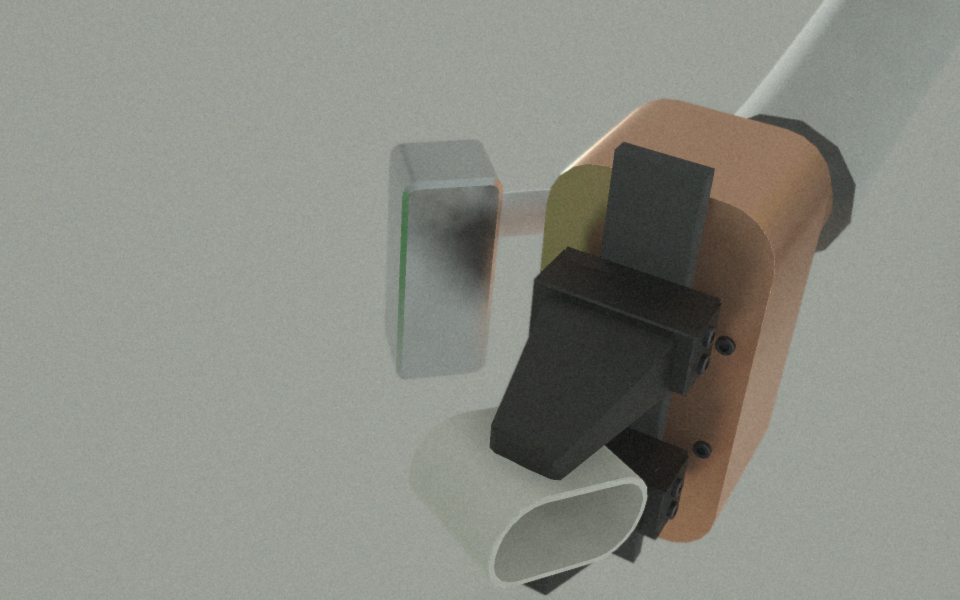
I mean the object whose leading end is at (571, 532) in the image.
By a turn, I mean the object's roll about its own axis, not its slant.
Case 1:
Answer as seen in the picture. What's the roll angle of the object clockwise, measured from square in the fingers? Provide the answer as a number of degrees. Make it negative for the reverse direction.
14
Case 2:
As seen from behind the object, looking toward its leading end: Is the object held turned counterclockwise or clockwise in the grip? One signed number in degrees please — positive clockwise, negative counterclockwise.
-14
